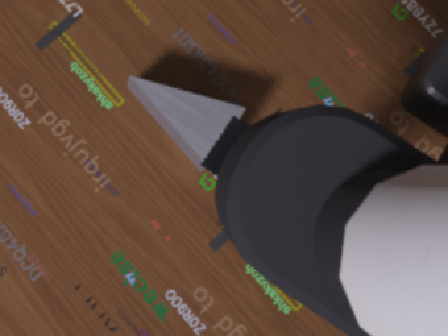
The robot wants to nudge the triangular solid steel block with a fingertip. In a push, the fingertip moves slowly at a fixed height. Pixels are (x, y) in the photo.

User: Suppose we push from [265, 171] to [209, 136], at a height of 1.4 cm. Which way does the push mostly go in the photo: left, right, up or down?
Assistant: left

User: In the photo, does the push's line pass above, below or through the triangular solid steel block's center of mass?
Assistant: Through it

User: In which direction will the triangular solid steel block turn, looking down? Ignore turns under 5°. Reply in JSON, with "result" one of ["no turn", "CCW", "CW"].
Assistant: {"result": "no turn"}
